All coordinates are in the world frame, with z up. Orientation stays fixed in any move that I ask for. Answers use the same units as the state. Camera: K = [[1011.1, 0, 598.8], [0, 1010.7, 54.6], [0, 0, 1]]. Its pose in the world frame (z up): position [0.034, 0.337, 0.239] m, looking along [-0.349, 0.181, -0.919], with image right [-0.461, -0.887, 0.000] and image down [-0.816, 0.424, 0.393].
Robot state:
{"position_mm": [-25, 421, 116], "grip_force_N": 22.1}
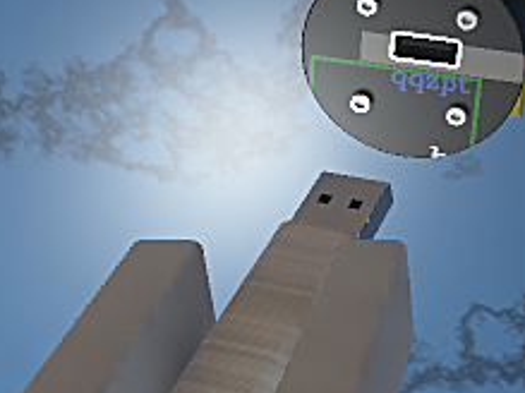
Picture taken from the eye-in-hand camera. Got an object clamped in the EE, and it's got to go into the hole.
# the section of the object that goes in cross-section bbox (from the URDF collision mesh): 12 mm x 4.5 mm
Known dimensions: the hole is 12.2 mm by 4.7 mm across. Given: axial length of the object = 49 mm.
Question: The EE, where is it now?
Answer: [-25, 421, 116]

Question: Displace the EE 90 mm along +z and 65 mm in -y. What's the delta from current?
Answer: [0, -65, 90]
